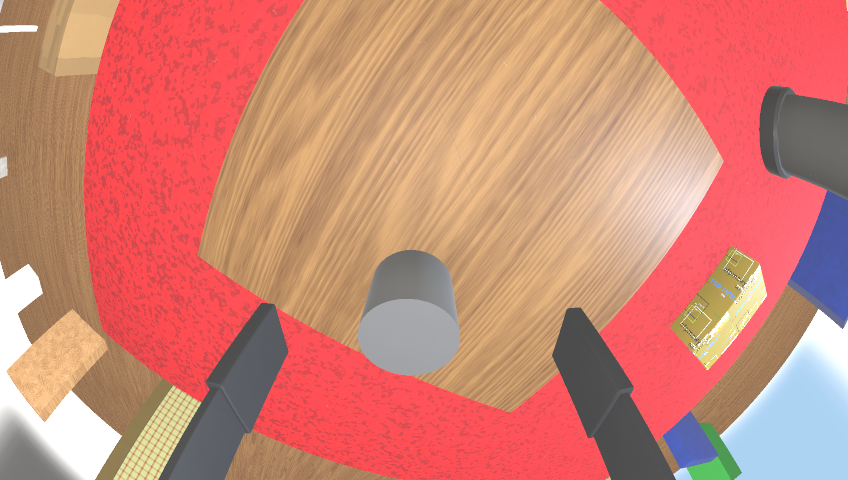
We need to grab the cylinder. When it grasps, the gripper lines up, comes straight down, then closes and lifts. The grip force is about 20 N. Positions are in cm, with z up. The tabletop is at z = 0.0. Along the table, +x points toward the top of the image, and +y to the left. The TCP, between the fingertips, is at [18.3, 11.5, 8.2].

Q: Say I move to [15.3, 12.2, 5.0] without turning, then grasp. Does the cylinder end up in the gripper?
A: Yes.

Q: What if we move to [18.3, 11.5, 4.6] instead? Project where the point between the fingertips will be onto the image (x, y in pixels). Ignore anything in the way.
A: [421, 287]

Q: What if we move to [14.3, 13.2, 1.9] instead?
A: [394, 318]
